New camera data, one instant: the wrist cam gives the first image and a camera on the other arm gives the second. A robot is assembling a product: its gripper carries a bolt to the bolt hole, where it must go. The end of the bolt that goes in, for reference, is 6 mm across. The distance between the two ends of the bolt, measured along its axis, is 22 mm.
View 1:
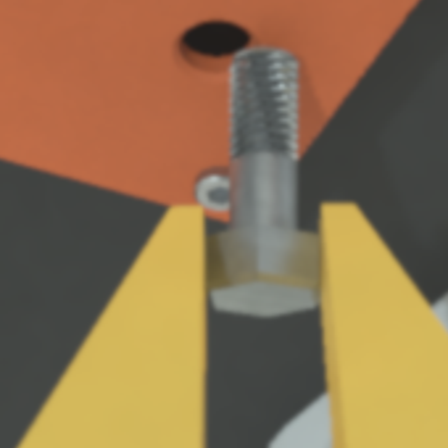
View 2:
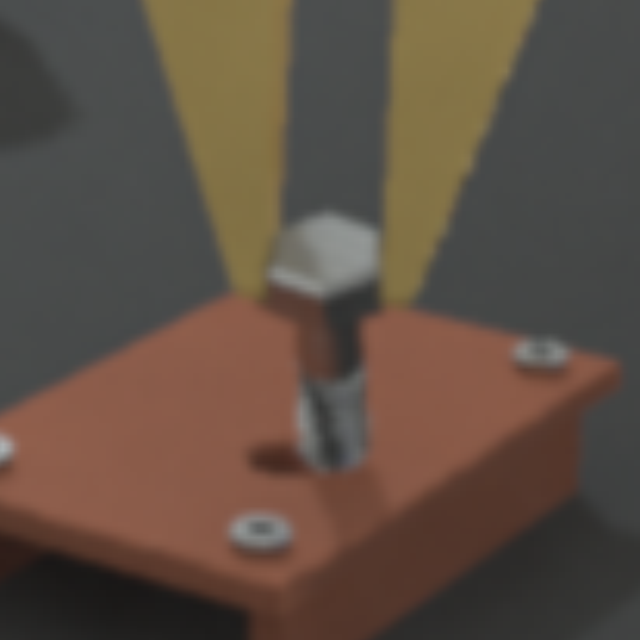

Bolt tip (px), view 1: (264, 60)
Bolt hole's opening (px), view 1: (216, 51)
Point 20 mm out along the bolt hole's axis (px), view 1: (218, 231)
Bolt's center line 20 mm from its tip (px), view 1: (263, 278)
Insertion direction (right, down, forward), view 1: [-0.03, -0.76, 0.64]
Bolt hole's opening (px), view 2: (287, 457)
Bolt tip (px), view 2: (335, 450)
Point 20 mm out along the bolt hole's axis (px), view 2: (291, 238)
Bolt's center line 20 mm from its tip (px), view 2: (326, 266)
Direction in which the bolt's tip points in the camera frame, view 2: [0.06, 0.81, 0.59]
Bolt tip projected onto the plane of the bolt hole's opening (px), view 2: (335, 461)
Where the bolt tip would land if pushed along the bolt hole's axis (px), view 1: (264, 52)

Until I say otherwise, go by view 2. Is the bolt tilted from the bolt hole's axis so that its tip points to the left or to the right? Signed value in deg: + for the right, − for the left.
3.5

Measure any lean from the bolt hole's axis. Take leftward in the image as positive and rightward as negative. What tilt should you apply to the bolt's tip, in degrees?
3.5°

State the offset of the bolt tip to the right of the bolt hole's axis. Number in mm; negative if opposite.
4

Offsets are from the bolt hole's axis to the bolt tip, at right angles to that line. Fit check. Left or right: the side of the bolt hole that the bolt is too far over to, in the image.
Right

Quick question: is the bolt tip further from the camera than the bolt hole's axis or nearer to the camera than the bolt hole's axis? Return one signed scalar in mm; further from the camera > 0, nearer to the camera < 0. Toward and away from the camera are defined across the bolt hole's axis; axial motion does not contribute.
-1

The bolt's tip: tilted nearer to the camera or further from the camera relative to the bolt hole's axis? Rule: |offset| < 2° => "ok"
Further

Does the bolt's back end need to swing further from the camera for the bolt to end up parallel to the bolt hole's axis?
Yes
